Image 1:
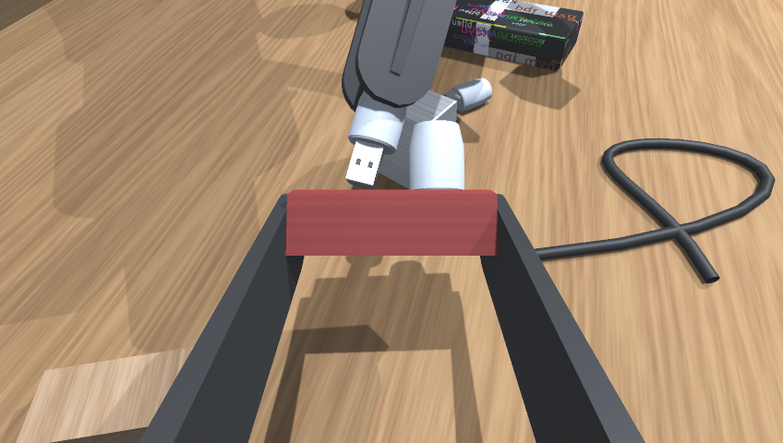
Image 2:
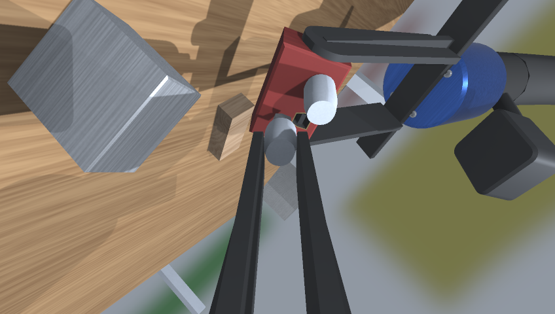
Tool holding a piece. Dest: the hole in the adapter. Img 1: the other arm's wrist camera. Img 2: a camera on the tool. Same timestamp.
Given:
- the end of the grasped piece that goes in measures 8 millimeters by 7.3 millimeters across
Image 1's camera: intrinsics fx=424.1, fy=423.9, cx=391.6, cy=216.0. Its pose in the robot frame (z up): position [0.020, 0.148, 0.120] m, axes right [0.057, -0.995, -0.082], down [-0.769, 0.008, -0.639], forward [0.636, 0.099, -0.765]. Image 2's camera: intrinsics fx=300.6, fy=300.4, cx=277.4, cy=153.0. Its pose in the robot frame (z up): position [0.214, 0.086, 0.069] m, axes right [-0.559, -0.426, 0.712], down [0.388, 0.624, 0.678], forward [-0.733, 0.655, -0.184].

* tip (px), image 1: (360, 185)
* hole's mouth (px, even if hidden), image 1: (362, 193)
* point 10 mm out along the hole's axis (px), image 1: (362, 156)
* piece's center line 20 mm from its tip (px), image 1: (378, 120)
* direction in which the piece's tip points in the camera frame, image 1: [-0.26, 0.96, -0.13]
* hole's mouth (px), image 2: (302, 120)
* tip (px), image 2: (280, 121)
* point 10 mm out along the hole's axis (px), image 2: (302, 134)
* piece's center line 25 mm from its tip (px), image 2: (280, 146)
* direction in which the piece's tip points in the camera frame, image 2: [0.01, -0.50, 0.87]
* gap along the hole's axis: 4 mm
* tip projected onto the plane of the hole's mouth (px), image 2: (280, 116)
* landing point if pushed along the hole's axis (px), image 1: (360, 198)

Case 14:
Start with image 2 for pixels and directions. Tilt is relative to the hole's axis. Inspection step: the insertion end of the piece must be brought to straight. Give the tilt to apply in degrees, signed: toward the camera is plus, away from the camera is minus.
15°

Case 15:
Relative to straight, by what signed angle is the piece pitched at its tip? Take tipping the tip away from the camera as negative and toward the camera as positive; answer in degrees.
-15°

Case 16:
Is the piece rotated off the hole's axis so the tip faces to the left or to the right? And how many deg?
left, 2°

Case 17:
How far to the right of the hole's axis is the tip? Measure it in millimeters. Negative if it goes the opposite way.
-10

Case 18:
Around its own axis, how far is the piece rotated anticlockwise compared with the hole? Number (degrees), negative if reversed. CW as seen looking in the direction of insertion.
-3

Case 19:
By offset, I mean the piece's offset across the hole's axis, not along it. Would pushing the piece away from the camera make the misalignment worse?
No

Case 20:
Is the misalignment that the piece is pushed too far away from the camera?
No

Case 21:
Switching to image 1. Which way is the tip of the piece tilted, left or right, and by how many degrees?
Left, 15 degrees

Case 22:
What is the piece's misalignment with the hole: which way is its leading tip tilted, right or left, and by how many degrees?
Left, 15 degrees
